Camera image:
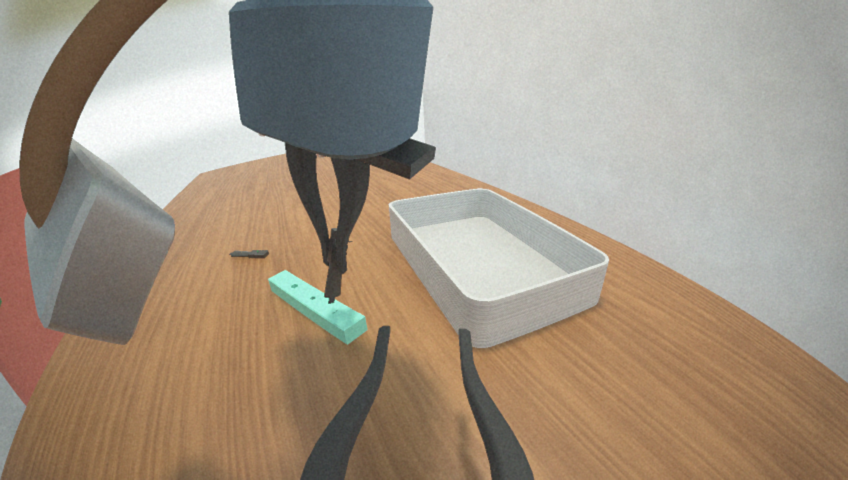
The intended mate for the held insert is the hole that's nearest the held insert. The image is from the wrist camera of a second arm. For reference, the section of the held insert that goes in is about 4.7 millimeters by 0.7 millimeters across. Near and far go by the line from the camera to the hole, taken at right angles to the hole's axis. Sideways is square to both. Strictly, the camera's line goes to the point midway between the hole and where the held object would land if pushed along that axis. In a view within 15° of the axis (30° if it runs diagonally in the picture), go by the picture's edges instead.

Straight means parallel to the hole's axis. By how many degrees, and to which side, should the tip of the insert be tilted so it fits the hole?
16.2° to the right
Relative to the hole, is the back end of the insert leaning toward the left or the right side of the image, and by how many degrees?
Toward the right side, 16.2 degrees
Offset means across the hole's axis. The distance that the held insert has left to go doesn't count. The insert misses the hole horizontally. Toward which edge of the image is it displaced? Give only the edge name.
left
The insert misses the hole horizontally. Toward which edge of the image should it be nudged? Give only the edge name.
right
